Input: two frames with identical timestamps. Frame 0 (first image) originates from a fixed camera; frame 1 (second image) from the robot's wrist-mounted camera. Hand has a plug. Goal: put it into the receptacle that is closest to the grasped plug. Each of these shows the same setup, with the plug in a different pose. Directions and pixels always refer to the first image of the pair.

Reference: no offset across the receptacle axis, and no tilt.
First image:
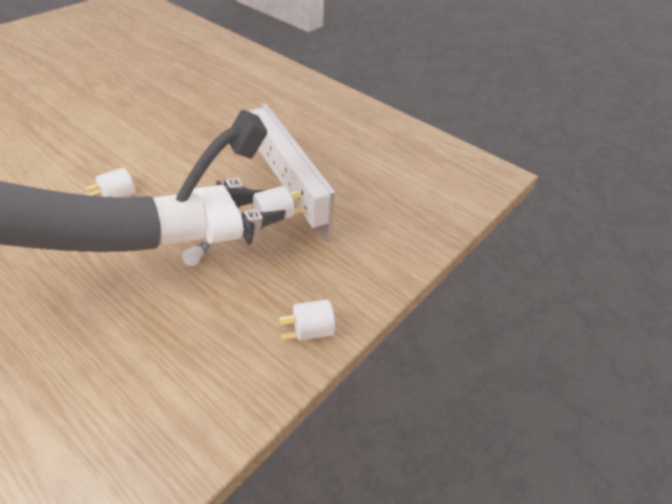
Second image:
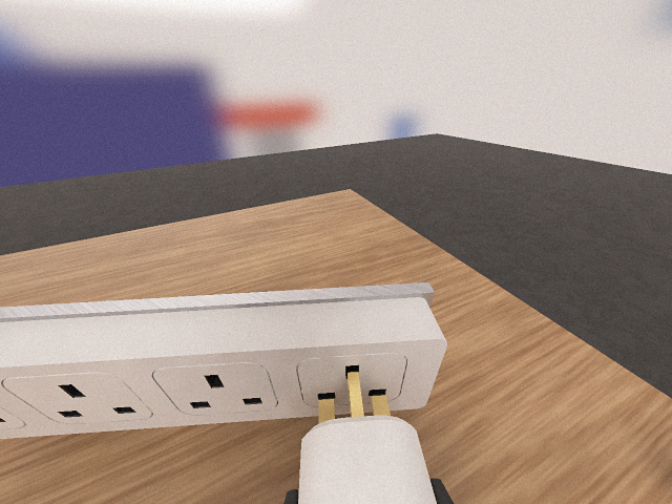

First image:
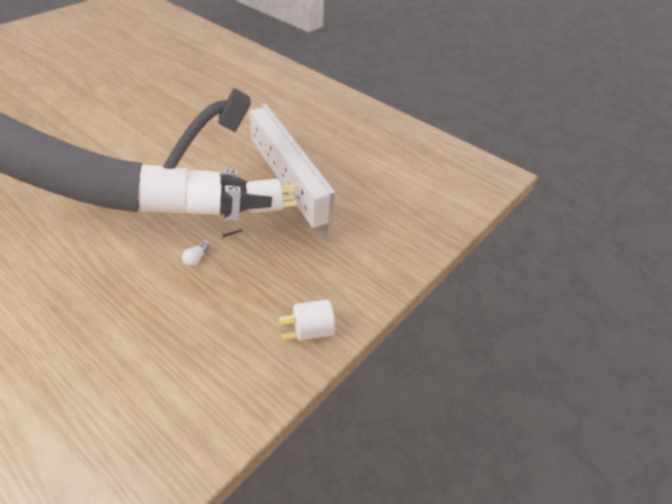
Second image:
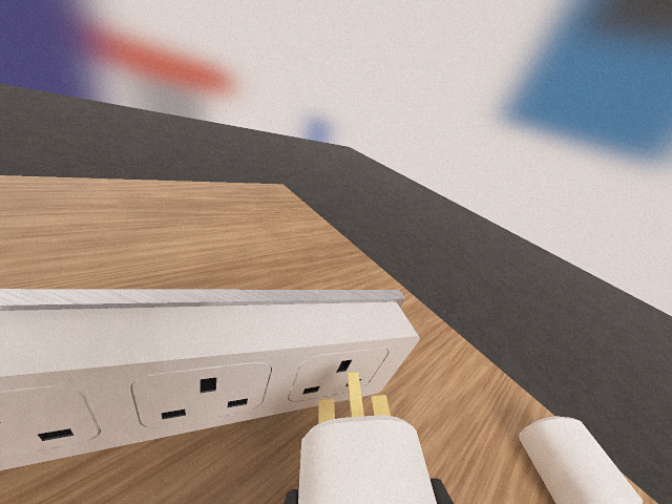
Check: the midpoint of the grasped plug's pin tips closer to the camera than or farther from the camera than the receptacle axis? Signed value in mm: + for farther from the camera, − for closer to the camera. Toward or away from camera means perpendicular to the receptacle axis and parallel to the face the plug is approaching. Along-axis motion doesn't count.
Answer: -6
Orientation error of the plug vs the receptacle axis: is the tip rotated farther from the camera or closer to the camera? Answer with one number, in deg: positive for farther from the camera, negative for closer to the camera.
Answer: -11.3
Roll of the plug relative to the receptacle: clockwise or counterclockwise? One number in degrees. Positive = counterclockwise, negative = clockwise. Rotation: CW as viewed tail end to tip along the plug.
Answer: 18.8
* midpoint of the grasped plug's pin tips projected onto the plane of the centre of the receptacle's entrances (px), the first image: (302, 190)

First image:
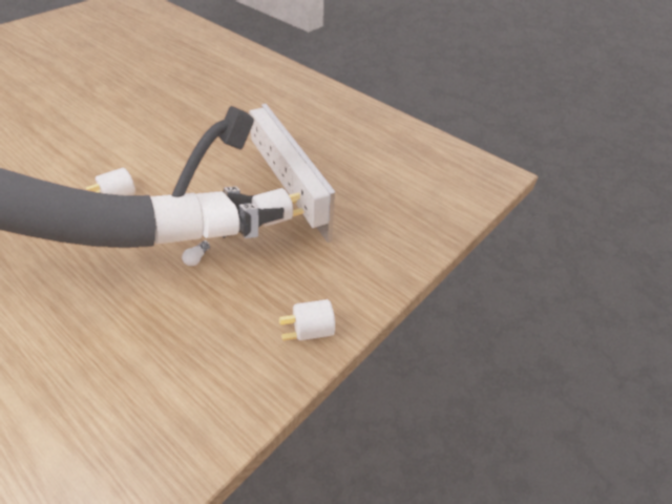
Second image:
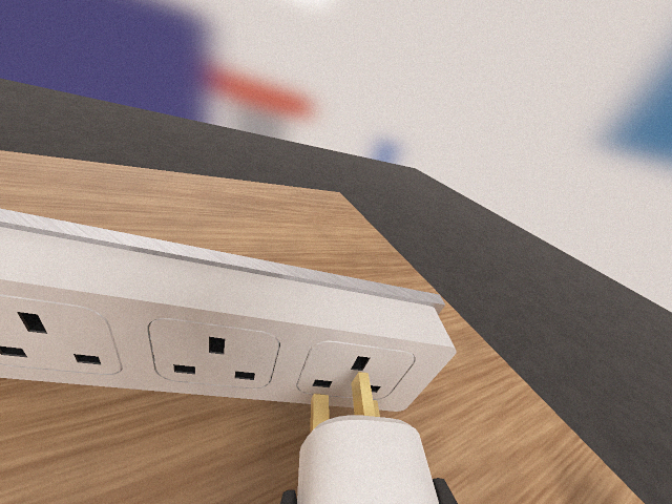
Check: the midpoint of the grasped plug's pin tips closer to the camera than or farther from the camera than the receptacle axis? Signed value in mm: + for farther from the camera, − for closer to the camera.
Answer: 2
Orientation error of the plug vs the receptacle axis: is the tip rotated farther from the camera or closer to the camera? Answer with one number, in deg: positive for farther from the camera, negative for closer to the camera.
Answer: 0.0
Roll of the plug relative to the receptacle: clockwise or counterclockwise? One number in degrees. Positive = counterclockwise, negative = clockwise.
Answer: -2.1
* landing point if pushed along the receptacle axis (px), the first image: (302, 199)
